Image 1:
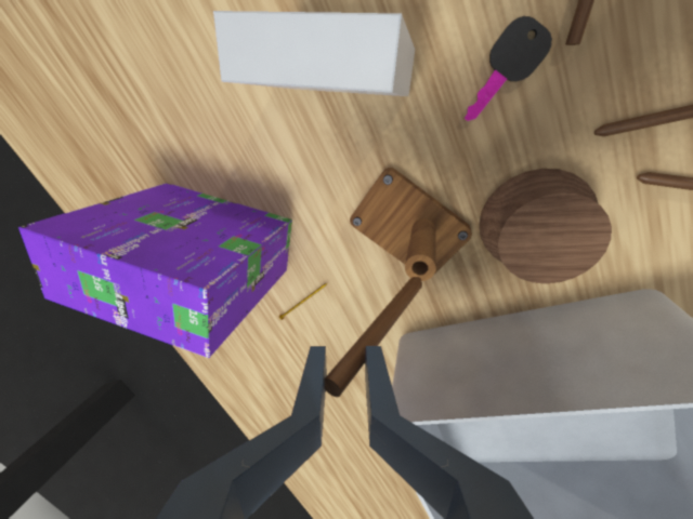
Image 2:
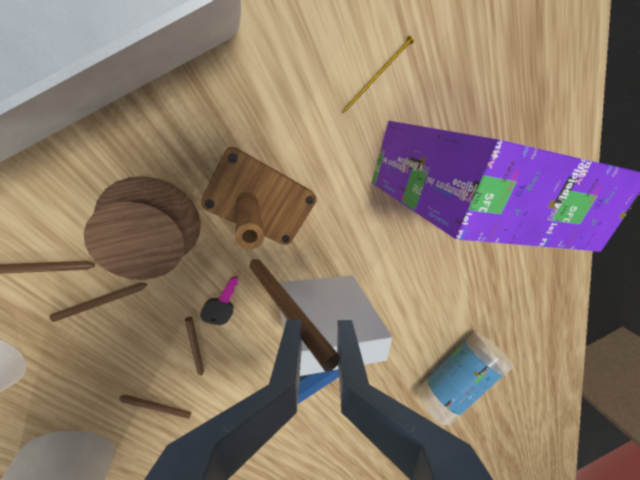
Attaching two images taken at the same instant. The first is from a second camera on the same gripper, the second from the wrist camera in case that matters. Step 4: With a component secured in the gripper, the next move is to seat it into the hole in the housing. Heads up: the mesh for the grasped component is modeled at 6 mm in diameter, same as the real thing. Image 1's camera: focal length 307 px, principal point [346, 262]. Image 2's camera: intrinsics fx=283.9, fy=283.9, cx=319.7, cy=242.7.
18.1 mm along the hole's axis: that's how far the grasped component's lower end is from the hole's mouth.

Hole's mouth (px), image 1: [420, 268]
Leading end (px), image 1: [418, 279]
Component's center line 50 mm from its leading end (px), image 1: [360, 352]
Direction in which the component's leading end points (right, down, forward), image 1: [0.52, -0.39, 0.76]
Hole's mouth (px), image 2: [249, 236]
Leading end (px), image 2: [253, 261]
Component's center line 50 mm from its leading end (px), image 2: [306, 329]
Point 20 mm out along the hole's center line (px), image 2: [251, 255]
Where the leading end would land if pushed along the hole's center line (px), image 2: [251, 243]
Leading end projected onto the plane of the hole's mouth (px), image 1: [420, 260]

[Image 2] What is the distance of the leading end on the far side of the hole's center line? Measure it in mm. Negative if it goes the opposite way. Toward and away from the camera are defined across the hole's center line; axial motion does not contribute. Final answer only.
4.0

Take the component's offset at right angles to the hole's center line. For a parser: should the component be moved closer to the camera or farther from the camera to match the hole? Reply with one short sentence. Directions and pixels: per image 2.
It should be moved closer to the camera.

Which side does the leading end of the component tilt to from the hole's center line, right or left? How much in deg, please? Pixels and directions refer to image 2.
Left, 17°

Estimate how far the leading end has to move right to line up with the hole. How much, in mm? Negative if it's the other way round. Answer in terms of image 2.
-0.5
